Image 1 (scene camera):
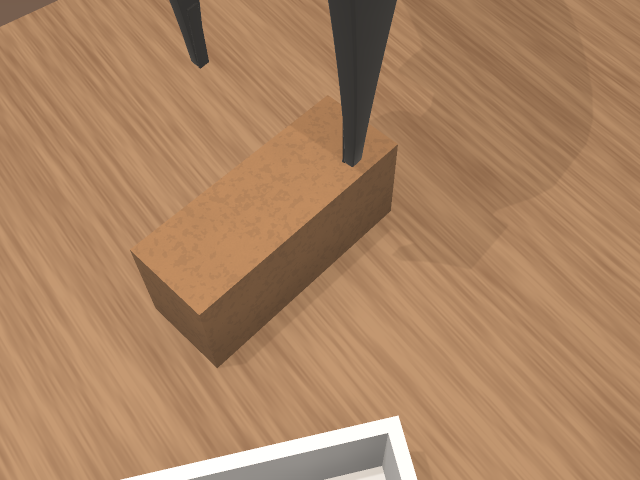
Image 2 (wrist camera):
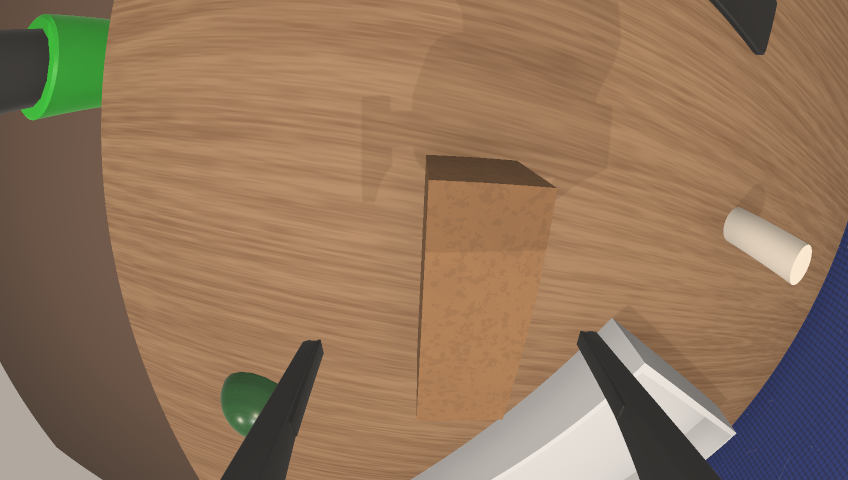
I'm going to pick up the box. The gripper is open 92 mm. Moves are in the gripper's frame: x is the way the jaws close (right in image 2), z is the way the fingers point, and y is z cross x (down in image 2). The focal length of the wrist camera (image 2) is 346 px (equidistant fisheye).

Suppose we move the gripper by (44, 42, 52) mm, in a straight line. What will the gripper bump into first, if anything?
The box
